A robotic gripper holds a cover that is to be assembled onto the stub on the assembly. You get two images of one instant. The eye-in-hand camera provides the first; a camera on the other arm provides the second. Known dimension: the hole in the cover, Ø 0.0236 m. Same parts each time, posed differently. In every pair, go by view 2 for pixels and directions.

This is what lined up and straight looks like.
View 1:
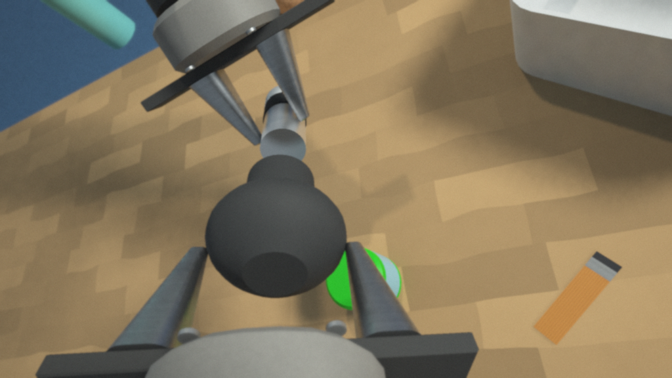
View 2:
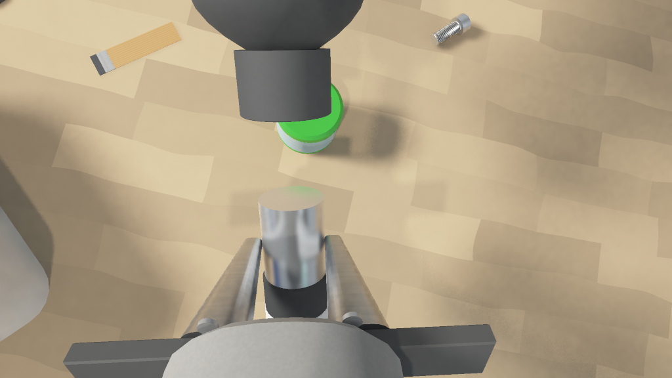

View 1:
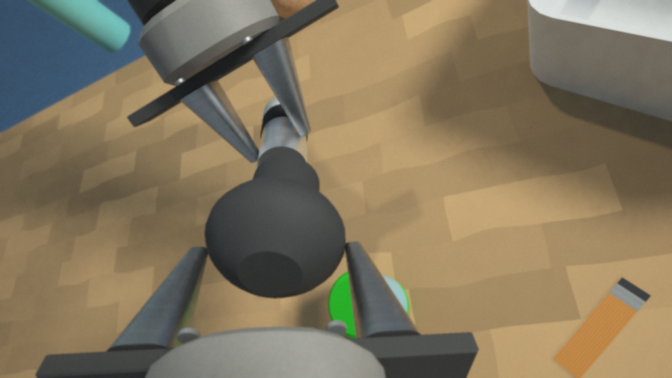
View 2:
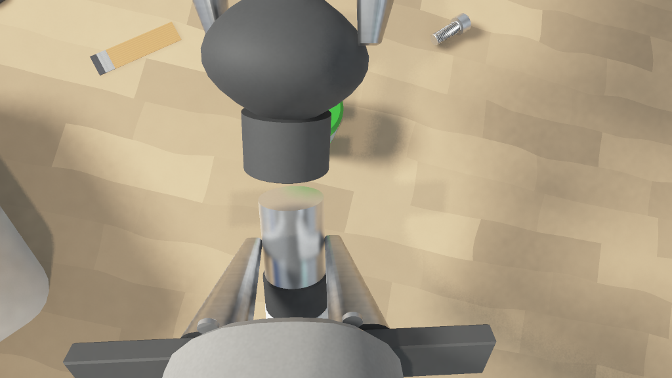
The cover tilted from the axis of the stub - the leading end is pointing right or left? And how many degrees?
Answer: Left, 3 degrees
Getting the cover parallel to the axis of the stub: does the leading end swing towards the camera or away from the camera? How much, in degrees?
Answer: Towards, 3 degrees
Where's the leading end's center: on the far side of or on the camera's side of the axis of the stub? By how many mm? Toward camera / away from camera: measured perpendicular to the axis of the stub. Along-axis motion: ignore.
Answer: Far side, 2.5 mm
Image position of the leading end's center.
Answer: x=286, y=167
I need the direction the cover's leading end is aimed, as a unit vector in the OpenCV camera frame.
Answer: [-0.05, 0.91, 0.40]

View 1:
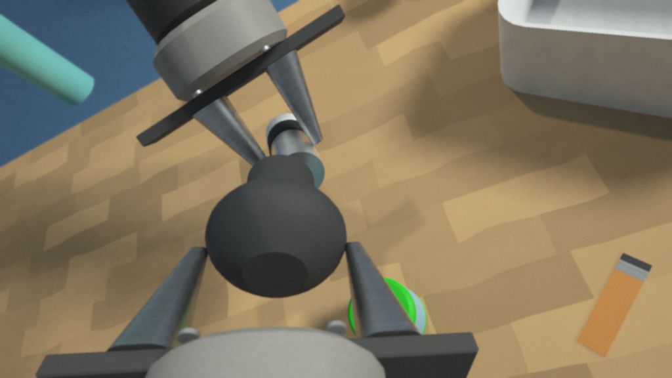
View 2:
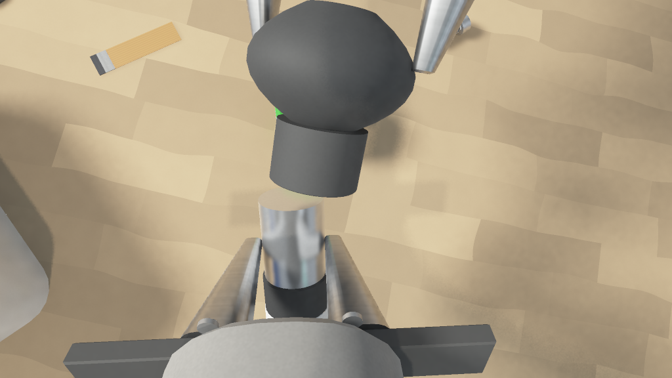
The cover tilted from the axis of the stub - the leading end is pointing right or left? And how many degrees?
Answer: Left, 11 degrees
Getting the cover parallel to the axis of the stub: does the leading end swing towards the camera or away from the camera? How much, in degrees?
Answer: Away, 2 degrees
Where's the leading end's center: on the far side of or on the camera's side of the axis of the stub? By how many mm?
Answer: Camera's side, 5.9 mm
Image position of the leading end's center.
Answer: x=313, y=181
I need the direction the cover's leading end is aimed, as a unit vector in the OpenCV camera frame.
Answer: [-0.17, 0.94, 0.30]
